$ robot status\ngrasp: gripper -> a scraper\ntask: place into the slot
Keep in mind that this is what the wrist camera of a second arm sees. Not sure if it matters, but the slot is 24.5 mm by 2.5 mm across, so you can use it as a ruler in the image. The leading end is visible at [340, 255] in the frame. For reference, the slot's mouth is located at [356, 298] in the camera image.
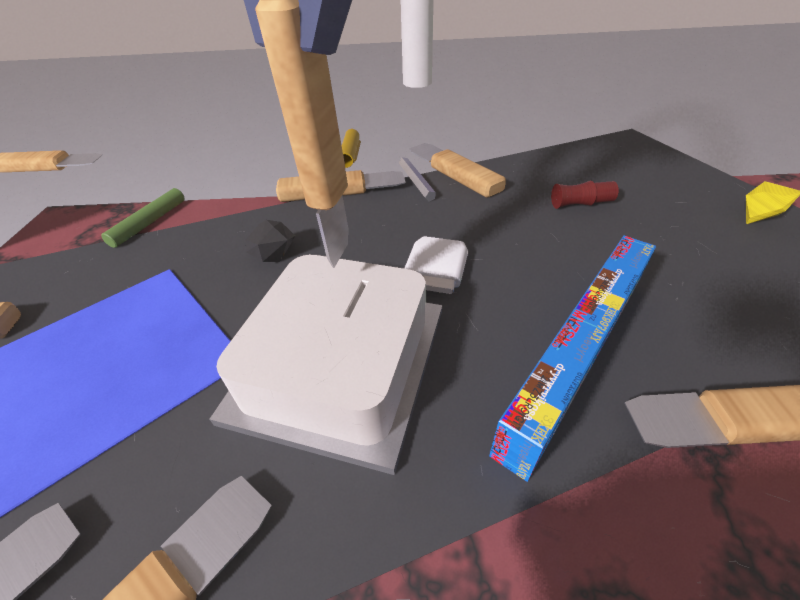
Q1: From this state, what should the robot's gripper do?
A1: Swing the scraper's back end 3° further from the camera, pivoting on its leading end. Shift the scraper 3.9 mm to the right and 18.6 mm nearer to the camera. Then guide it straight in.
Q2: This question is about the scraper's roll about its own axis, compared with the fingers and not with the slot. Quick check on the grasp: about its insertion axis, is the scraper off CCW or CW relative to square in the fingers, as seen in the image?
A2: CCW
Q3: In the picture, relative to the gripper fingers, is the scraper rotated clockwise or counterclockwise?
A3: It's rotated counterclockwise.
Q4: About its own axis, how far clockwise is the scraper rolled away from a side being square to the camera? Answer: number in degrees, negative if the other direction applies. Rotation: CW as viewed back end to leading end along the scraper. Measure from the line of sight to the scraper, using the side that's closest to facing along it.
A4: +29
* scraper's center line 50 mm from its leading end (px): [320, 159]
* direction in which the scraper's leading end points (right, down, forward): [0.05, 0.67, 0.74]
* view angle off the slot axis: 47°
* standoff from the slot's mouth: 12.3 mm
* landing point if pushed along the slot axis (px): [344, 274]
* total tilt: 3°
